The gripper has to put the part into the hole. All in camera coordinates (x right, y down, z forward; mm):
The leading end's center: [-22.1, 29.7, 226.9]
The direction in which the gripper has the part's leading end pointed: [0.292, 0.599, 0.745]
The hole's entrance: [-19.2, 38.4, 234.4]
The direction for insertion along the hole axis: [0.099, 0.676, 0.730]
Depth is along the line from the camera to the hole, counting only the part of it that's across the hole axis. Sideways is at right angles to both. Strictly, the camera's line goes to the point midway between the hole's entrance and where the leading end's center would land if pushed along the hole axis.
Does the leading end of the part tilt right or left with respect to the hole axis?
Right
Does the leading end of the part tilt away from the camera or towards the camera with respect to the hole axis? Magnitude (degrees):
0°
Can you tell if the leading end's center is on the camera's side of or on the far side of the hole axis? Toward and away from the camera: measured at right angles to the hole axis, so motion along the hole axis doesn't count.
Far side
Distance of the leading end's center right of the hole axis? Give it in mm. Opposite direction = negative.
-1.3
